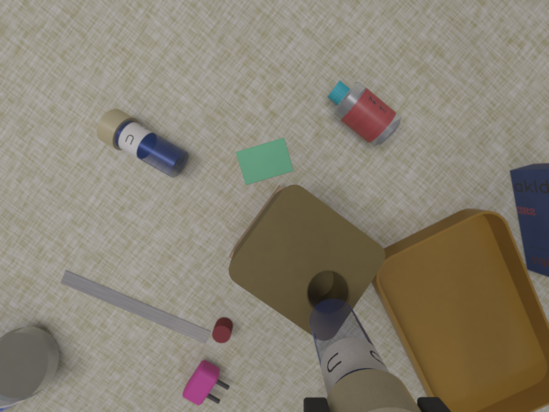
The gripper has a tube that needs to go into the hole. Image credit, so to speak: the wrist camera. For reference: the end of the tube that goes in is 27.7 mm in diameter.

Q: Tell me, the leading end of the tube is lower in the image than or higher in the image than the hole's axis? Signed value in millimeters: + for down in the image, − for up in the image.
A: +10.2
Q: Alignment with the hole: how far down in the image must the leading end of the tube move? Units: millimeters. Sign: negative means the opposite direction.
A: -10.2
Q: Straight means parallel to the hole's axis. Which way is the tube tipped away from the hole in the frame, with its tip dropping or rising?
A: rising
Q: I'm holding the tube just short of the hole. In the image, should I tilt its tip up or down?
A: Down
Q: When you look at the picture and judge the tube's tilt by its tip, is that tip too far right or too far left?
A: The tip is too far right.
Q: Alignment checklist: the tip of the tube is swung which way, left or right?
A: right
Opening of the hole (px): [328, 292]
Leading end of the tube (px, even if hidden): [331, 318]
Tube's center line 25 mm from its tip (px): [344, 348]
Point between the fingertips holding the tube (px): [371, 411]
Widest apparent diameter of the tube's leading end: 41 px
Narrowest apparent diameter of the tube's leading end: 37 px
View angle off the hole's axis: 26°
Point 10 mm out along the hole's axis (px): [333, 297]
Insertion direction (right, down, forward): [-0.10, 0.01, 0.99]
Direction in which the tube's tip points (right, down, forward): [-0.02, -0.16, 0.99]
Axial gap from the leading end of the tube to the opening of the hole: 16.6 mm
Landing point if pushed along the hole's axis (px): [323, 308]
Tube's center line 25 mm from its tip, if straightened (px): [348, 340]
